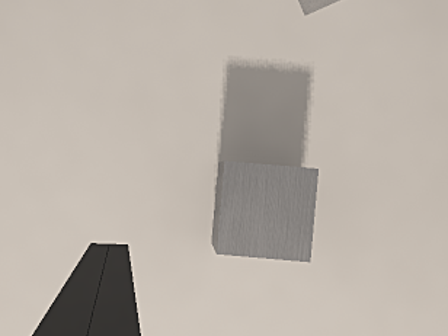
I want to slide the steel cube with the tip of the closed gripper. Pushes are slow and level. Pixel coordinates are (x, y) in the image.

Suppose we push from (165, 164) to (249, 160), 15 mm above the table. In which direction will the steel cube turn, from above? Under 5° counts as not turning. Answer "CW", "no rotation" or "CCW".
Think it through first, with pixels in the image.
In the image, it goes mostly right.
The center of mass is at (261, 208).
The push's line passes above the center of mass.
Pushing right, above the center of mass, turns it clockwise.
Answer: CW
